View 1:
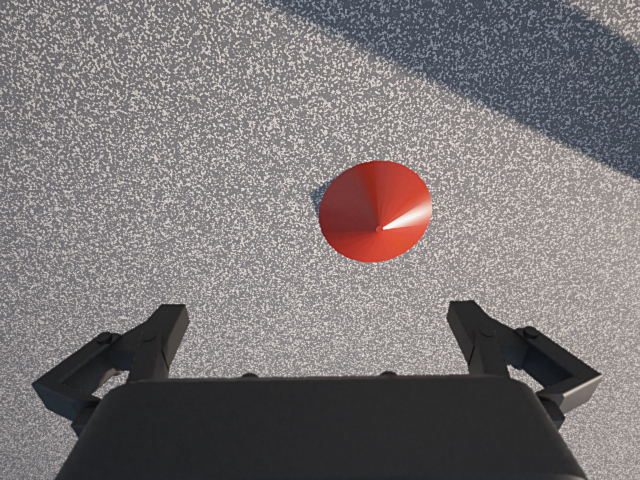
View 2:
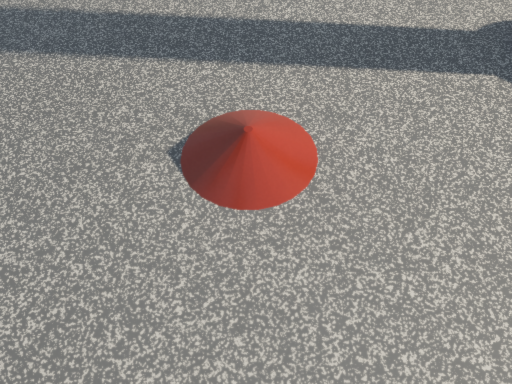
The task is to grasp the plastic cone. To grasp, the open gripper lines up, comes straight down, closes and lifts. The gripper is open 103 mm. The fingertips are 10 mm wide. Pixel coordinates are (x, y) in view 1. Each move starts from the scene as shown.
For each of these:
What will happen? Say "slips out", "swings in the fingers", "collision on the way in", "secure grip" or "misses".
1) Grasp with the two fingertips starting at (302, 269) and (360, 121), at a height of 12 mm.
misses
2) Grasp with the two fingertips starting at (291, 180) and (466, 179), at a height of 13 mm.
misses
